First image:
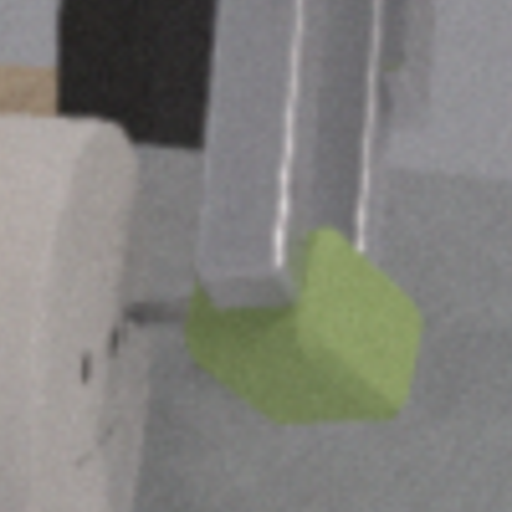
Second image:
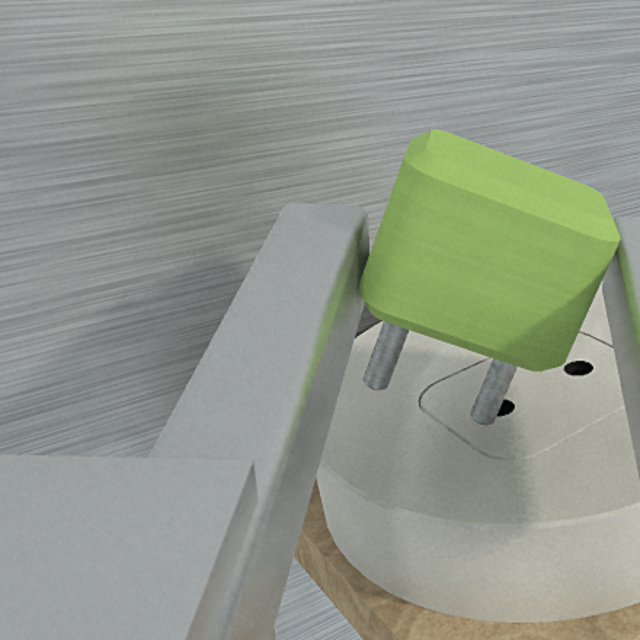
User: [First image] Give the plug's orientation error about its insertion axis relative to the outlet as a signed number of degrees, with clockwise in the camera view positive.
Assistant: 37°

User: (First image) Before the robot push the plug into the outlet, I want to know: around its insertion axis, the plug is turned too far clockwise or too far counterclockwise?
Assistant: Too far clockwise

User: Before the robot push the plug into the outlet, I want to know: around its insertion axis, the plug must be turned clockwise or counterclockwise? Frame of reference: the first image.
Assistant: Counterclockwise

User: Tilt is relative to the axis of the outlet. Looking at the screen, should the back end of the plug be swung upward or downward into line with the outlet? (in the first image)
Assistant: downward

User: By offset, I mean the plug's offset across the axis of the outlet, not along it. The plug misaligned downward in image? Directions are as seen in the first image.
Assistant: No

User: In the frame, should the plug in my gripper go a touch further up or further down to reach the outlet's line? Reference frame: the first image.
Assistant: down

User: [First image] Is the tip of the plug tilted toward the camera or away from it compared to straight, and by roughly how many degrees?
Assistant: Away from the camera, 26°

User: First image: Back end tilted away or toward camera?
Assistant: toward

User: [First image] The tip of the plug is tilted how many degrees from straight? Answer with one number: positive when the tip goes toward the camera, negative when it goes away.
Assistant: -26°

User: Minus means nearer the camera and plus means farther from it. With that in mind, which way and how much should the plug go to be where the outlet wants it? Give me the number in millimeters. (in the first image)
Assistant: -22.3 mm

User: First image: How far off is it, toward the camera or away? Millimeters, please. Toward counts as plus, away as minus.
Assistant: -22.3 mm
